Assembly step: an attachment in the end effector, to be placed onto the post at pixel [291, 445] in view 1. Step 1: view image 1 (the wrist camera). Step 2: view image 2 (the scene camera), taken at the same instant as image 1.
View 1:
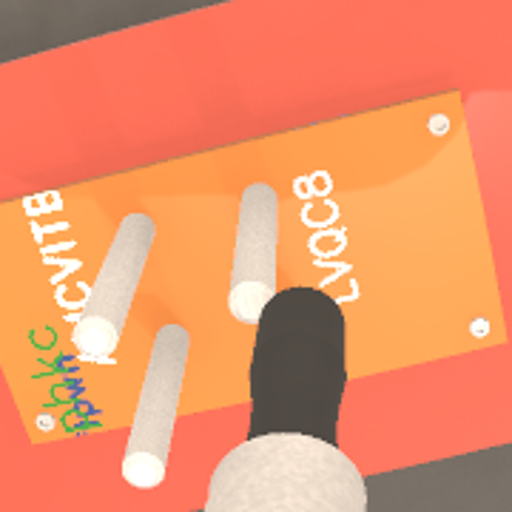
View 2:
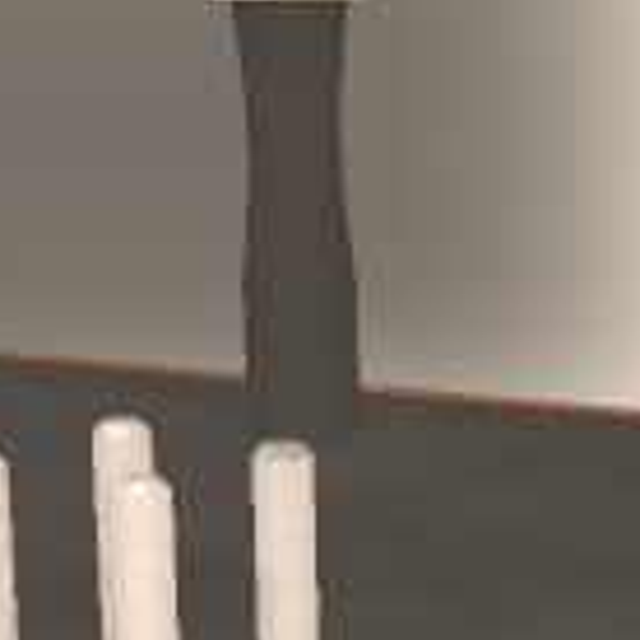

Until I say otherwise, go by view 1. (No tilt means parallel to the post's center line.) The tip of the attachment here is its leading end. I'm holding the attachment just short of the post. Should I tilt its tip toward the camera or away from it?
Toward the camera.
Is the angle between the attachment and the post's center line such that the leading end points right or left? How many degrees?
right, 2.7°
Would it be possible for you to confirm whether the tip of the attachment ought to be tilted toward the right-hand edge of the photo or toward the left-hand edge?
It ought to be tilted toward the left-hand edge.
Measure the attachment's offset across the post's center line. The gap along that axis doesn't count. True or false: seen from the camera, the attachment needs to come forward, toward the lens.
False
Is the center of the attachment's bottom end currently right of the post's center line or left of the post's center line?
right
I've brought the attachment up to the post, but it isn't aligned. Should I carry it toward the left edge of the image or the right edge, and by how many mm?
The left edge, 2.0 mm
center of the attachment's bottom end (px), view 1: [301, 326]
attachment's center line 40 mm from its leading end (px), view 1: [290, 465]
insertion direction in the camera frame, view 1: [0.03, -0.31, 0.95]
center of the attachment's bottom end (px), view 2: [304, 434]
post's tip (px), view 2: [139, 477]
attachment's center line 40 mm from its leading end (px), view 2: [291, 69]
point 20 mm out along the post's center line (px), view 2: [130, 293]
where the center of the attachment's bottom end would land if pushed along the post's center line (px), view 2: [304, 453]
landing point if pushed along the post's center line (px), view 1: [301, 320]
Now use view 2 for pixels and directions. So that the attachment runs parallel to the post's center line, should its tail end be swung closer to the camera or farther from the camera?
closer
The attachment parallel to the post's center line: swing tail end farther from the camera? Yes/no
no
